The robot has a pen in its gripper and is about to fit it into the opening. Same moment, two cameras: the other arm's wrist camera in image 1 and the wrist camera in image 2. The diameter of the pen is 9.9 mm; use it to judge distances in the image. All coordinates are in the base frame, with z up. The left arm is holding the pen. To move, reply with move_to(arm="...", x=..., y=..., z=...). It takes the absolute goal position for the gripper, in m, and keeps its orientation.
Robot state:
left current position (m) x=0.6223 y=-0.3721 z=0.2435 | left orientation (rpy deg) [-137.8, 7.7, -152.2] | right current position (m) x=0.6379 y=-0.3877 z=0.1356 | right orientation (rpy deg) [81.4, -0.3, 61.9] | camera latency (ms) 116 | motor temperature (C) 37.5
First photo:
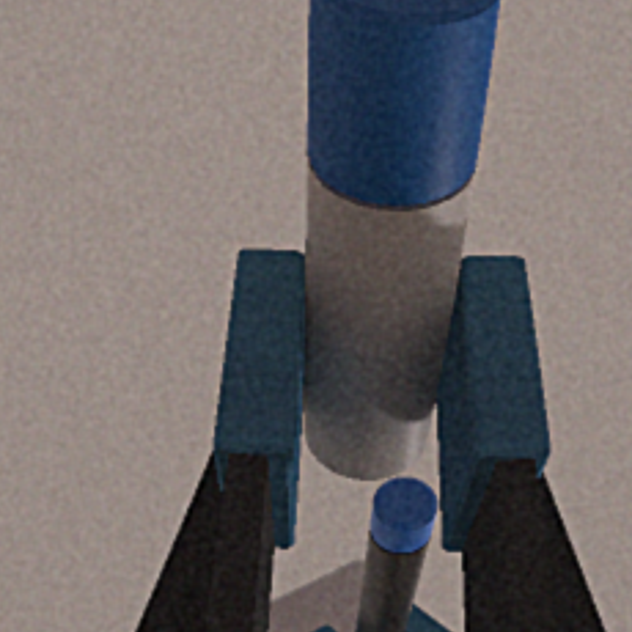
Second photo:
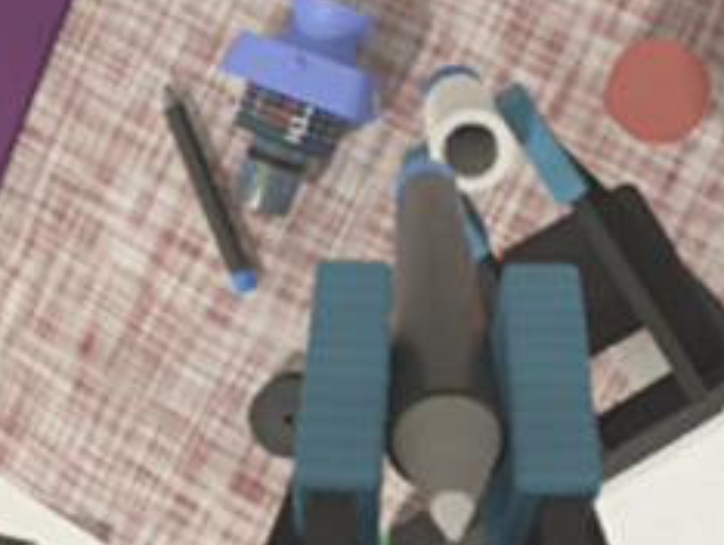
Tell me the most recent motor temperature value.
37.5 C

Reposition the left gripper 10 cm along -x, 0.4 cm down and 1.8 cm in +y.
move_to(arm="left", x=0.5223, y=-0.3541, z=0.2395)
